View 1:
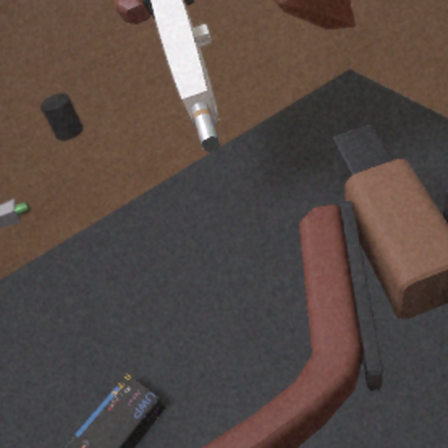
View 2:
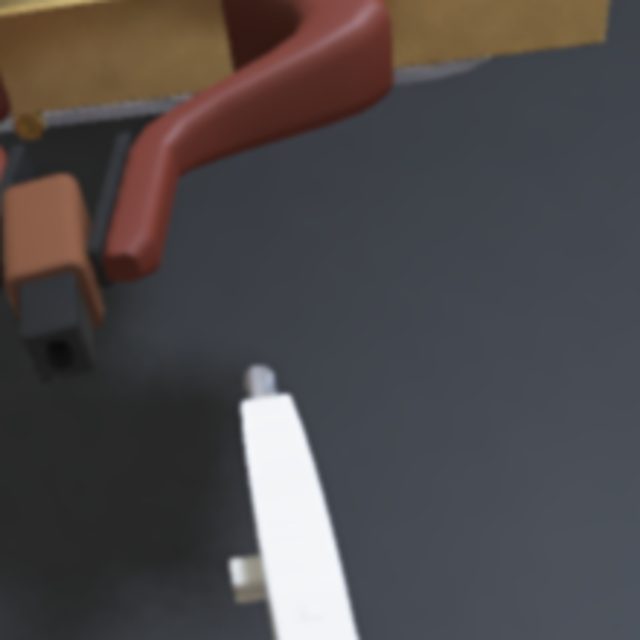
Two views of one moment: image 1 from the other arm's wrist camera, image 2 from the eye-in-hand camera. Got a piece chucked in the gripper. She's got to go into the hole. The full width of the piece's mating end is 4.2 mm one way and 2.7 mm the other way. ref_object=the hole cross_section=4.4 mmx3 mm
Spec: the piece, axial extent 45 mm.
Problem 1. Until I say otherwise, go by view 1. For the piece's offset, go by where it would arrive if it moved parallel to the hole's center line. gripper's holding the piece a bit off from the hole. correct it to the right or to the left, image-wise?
to the right
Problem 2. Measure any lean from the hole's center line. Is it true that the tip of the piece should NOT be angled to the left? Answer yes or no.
yes
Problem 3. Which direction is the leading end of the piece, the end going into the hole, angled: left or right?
left
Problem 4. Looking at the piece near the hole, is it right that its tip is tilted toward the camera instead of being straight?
No
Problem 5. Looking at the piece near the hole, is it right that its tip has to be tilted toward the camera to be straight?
Yes
